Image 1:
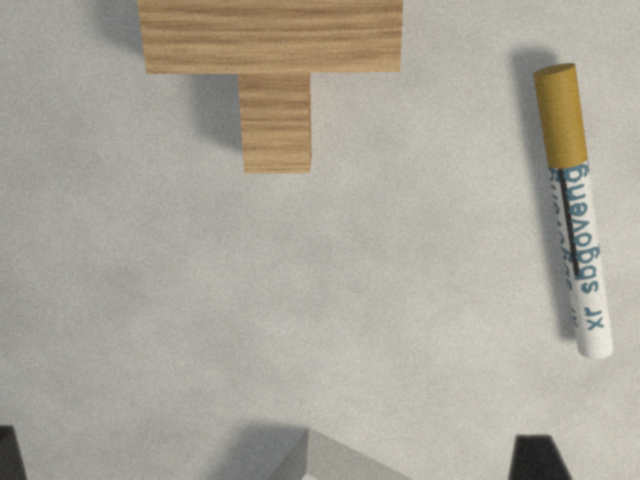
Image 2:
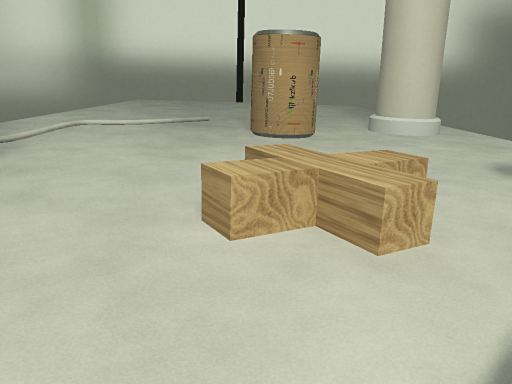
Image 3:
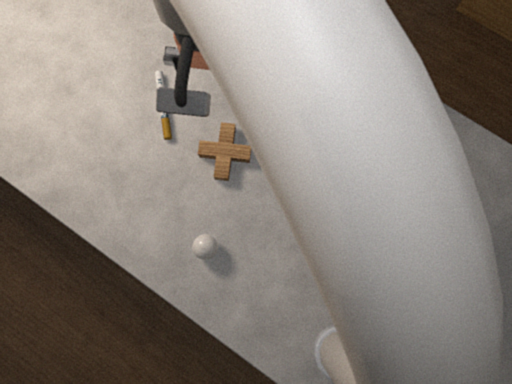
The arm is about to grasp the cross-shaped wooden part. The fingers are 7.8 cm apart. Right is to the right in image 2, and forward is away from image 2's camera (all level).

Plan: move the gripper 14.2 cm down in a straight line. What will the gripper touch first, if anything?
Nothing
